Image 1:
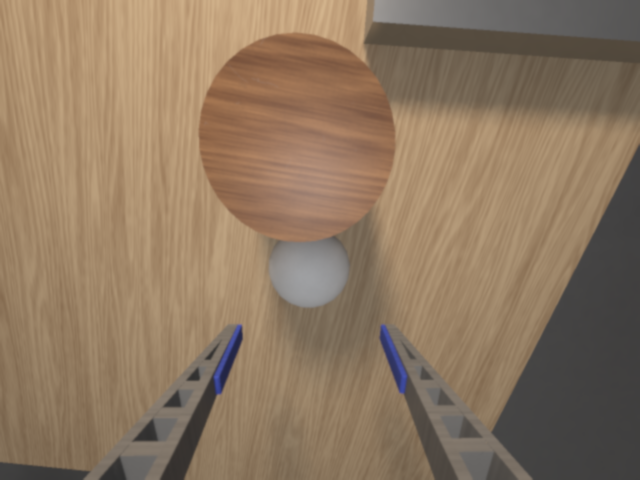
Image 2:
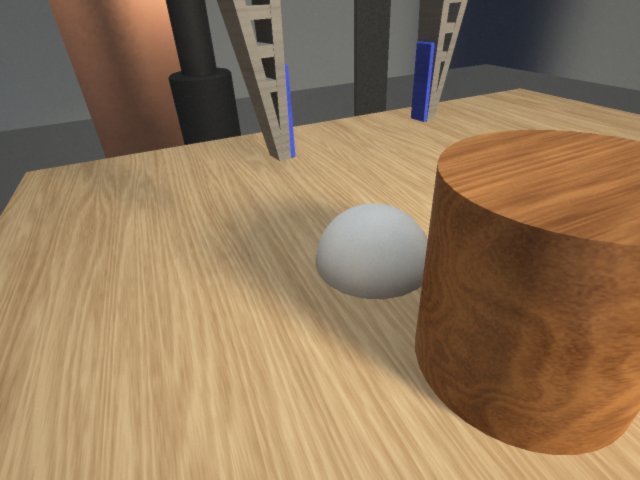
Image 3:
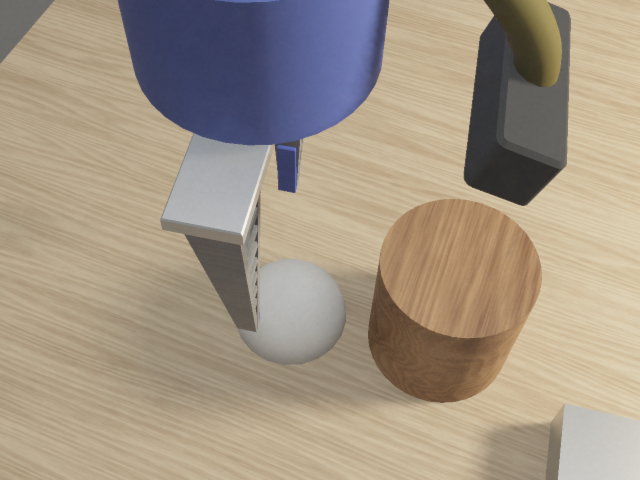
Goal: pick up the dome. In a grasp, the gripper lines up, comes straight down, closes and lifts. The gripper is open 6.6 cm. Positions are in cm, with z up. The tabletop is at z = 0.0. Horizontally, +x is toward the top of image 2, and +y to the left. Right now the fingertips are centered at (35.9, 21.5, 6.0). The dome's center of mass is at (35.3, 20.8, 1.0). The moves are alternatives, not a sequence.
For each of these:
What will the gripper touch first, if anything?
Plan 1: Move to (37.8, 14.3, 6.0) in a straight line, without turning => Nothing
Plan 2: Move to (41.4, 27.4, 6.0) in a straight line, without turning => Nothing
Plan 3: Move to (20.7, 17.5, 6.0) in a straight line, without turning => The cylinder
